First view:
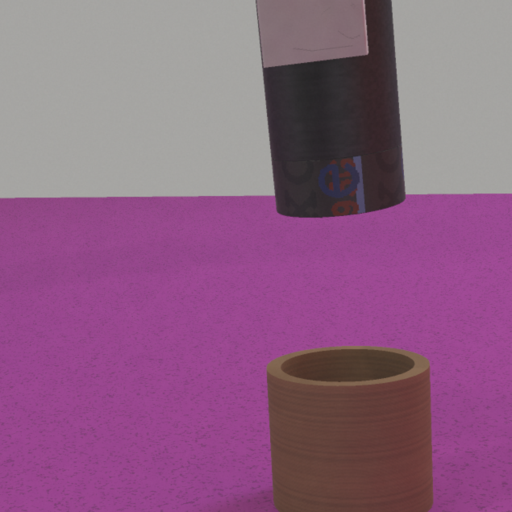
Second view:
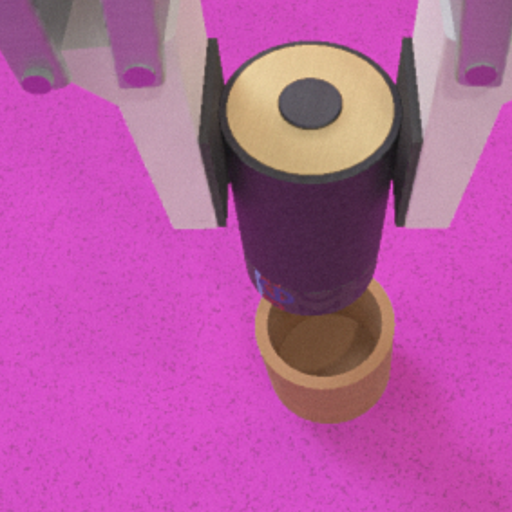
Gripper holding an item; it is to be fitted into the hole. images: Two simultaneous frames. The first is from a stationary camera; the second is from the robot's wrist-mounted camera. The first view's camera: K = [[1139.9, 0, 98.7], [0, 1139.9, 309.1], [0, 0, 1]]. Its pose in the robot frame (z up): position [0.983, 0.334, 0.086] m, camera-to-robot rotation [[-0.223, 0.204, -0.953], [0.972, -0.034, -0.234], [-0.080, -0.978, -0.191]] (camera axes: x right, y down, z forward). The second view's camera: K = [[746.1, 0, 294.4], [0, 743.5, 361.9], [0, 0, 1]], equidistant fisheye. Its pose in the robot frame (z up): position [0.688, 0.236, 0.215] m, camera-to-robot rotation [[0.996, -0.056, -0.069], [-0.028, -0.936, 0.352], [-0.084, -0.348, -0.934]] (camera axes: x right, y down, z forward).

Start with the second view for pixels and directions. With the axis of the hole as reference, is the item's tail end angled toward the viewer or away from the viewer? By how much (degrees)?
Toward, 3°
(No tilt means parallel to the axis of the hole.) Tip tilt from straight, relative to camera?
3° away from the camera.
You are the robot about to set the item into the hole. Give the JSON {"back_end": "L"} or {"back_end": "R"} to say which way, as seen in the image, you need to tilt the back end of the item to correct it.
{"back_end": "L"}
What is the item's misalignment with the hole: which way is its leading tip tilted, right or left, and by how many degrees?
Left, 3 degrees
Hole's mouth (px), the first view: [346, 364]
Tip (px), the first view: [340, 205]
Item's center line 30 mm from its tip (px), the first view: [330, 89]
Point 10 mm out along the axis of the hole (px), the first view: [345, 327]
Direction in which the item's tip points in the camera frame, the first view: [0.14, 0.96, 0.24]
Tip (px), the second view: [311, 255]
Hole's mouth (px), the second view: [324, 322]
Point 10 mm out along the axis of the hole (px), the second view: [322, 308]
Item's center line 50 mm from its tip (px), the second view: [310, 140]
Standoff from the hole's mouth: 42.4 mm
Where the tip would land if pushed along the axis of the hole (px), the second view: [320, 322]
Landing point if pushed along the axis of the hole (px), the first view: [346, 363]
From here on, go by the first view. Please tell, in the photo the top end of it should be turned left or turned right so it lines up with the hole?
right
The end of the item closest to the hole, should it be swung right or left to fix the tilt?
It should be swung left.
